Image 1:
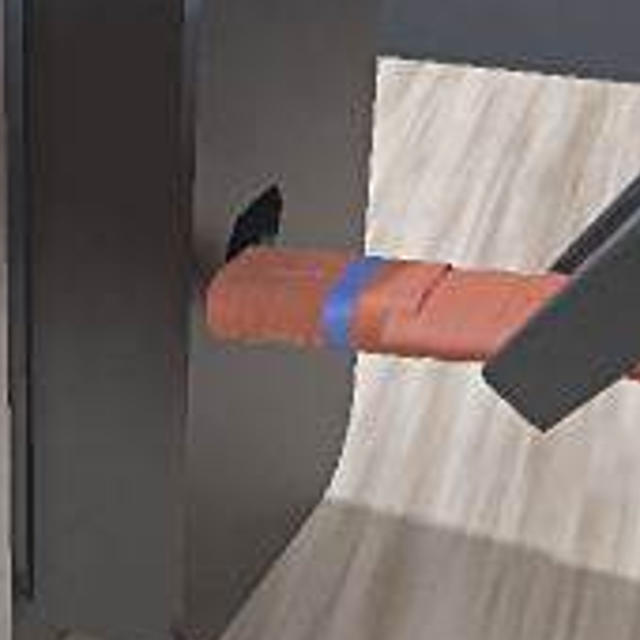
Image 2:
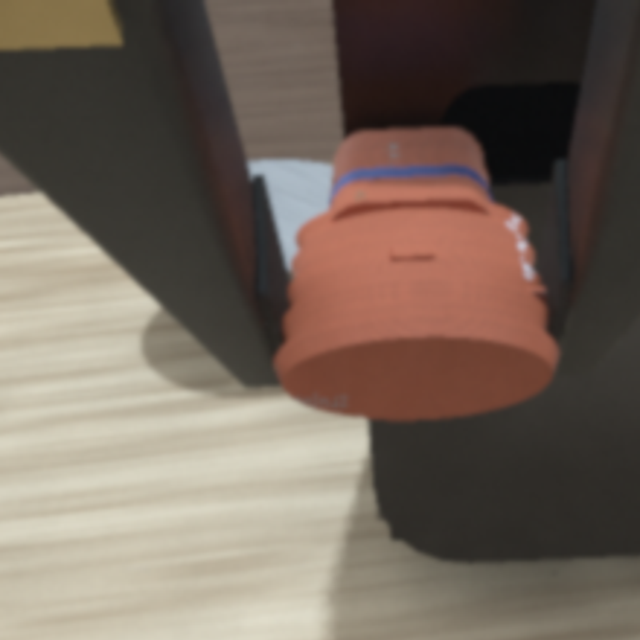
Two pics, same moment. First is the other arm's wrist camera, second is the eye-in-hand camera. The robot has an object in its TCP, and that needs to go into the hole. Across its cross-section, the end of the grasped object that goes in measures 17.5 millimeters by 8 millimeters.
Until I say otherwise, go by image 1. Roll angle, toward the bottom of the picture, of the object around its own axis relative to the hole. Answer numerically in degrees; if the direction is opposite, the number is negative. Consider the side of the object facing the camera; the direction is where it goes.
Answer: 0
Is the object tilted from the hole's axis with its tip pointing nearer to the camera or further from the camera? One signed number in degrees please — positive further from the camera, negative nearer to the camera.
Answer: 3
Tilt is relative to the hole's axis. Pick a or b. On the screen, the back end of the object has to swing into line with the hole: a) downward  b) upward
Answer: a
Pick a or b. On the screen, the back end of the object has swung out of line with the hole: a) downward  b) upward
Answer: b
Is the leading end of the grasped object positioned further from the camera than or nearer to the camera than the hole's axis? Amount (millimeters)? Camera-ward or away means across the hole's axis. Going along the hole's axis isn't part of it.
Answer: nearer, 11.3 mm
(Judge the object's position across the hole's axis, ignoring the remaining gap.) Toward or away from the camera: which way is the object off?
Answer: Toward the camera
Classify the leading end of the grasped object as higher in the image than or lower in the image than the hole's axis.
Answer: lower
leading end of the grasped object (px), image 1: (232, 290)
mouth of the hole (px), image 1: (254, 235)
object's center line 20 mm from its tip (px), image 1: (383, 305)
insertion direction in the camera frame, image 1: [-0.88, -0.19, 0.43]
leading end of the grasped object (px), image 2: (408, 167)
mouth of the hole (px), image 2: (523, 135)
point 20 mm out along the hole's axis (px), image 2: (538, 212)
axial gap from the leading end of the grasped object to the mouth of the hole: 2.5 mm
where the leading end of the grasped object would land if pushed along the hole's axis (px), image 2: (408, 158)
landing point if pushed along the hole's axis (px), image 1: (214, 286)
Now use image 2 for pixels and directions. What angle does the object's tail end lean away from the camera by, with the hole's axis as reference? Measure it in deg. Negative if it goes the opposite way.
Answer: -6
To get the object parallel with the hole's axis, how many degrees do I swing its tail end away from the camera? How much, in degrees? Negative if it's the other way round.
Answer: 6
